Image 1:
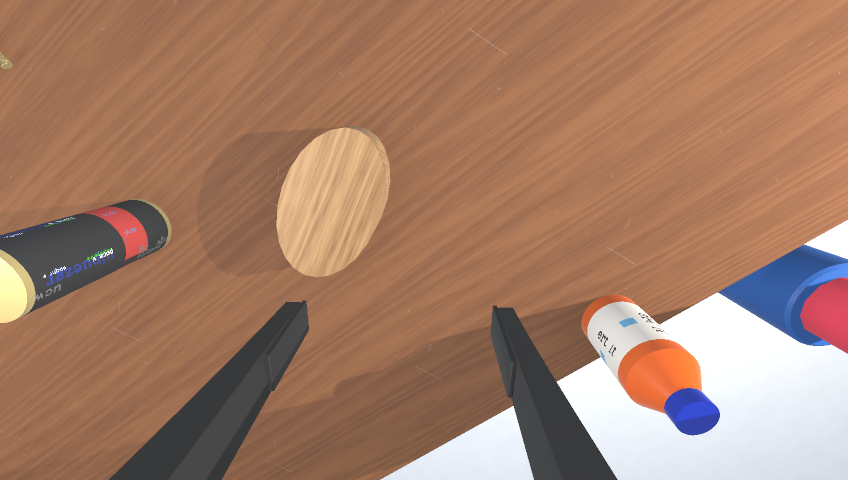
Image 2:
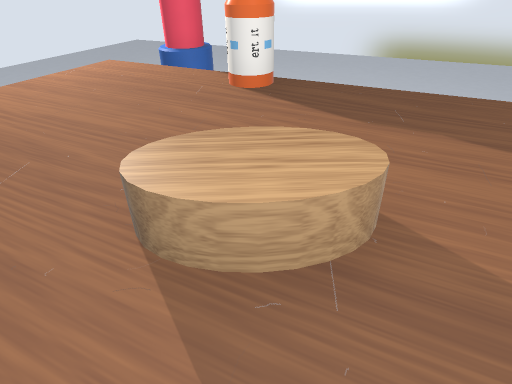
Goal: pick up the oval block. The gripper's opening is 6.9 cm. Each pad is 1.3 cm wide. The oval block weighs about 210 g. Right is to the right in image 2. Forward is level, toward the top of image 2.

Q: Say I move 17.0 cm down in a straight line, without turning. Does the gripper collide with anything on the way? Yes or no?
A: No
